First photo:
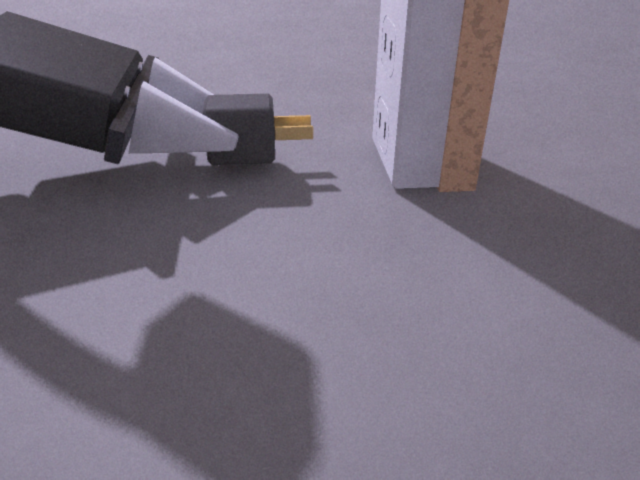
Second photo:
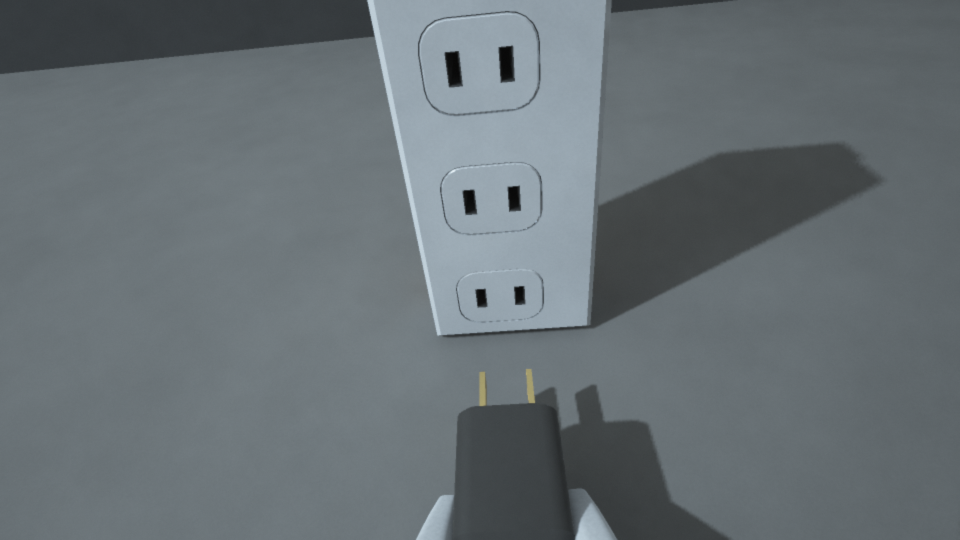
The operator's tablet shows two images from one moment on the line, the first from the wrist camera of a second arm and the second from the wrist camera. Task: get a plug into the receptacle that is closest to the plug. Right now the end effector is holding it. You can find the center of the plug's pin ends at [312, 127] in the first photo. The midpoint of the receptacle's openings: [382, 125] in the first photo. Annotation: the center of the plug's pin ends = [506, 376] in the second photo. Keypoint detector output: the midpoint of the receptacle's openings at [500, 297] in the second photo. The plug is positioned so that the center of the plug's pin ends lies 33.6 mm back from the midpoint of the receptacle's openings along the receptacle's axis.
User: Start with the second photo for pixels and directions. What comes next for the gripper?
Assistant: It's lined up and straight, so guide it straight in.
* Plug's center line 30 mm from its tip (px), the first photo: [248, 129]
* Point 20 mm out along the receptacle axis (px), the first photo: [340, 126]
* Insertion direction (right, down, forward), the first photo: [1.00, -0.05, 0.09]
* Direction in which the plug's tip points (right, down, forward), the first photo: [1.00, -0.05, 0.08]
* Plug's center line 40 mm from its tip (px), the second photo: [513, 524]
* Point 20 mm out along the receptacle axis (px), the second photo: [502, 341]
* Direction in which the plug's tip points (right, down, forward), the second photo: [0.00, -0.63, 0.78]
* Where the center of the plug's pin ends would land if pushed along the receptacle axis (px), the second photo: [501, 296]
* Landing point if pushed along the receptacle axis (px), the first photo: [382, 125]

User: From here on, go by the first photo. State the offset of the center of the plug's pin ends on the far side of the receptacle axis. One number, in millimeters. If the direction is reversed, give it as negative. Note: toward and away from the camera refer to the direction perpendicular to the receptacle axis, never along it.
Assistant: -0.5
